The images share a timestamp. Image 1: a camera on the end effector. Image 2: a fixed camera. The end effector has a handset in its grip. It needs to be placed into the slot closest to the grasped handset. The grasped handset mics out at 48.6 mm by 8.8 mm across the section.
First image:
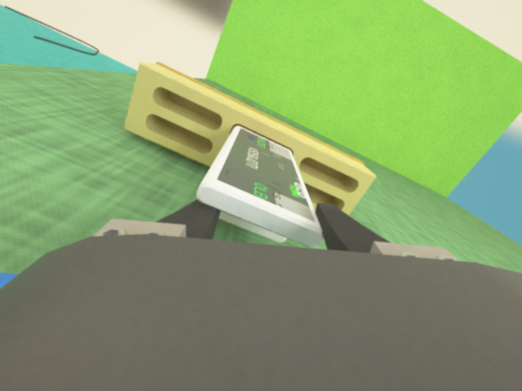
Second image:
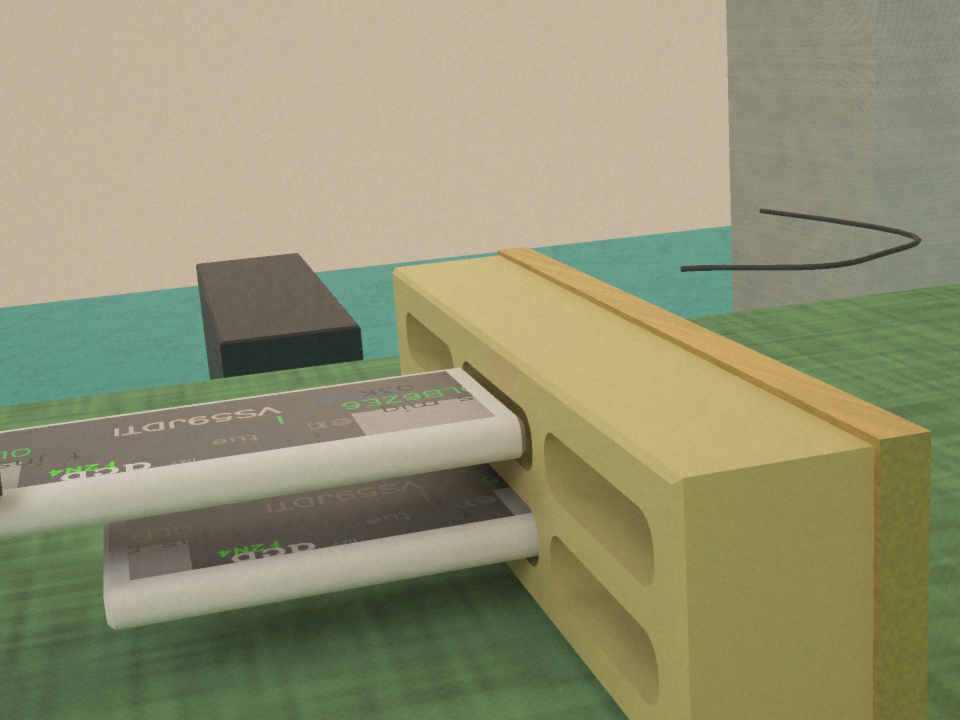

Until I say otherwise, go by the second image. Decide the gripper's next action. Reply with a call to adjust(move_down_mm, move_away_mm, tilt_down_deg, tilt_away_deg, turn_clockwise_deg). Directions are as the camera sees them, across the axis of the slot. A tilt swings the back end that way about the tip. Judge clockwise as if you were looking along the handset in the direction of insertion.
adjust(0.8, 0.2, 0, 0, 0)
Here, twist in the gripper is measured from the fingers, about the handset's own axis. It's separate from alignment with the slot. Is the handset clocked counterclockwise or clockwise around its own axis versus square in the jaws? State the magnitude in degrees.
Clockwise, 20 degrees
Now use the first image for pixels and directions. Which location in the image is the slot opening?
(262,144)
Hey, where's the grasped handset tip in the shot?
(262,143)
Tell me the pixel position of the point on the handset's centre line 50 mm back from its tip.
(262,163)
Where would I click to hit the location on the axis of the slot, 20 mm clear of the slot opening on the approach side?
(261,150)
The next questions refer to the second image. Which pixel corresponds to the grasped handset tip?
(492,408)
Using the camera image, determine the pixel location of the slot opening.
(494,412)
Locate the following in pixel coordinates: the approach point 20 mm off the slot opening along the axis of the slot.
(403,425)
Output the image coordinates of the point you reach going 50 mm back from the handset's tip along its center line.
(259,443)
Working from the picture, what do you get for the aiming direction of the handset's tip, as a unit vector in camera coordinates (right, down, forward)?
[0.96, -0.13, 0.25]
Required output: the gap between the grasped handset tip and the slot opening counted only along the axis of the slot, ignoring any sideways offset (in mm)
0.2 mm
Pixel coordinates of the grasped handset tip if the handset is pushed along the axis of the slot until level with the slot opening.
(494,408)
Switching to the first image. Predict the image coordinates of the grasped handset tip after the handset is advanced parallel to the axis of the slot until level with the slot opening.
(262,142)
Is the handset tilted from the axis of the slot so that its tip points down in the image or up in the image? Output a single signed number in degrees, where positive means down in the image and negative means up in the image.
0
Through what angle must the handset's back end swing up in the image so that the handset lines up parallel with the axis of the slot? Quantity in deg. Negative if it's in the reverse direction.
0
